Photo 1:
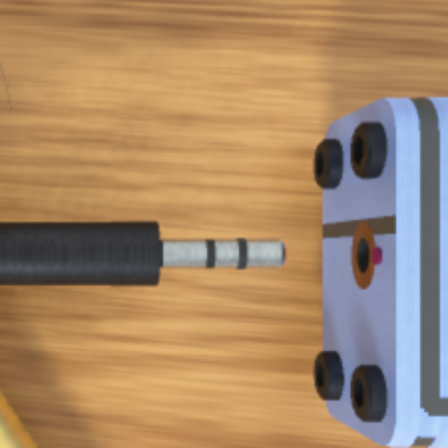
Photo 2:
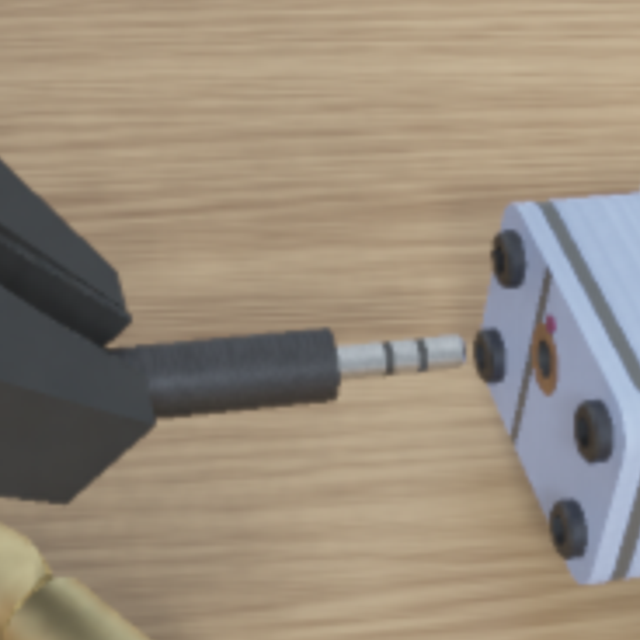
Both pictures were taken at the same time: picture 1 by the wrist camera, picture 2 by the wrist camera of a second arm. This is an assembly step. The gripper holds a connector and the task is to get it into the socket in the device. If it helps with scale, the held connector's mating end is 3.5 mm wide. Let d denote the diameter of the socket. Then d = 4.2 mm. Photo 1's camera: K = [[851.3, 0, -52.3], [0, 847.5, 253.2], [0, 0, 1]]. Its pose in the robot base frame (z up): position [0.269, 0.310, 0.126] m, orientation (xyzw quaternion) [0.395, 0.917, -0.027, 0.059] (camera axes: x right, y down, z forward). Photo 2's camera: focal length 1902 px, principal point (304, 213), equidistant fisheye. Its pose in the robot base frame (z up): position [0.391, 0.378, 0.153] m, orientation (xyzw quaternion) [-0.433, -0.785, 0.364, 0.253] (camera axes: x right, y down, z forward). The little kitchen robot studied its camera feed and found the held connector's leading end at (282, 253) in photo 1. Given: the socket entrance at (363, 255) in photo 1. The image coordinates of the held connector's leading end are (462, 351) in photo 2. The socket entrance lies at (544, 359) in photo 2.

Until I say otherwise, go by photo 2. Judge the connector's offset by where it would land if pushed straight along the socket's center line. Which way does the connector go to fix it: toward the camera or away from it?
Away from the camera, 1.3 mm.

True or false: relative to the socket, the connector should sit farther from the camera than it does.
True
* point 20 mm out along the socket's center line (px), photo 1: (184, 255)
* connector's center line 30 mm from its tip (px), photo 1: (18, 253)
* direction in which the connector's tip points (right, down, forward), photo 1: [0.99, 0.00, -0.13]
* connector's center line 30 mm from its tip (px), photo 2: (173, 379)
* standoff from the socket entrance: 9.4 mm
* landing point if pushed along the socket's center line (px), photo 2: (547, 342)
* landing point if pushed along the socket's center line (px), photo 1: (370, 253)

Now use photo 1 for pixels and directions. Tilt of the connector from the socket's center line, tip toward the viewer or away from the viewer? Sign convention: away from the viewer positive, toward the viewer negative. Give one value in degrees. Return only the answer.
0.0
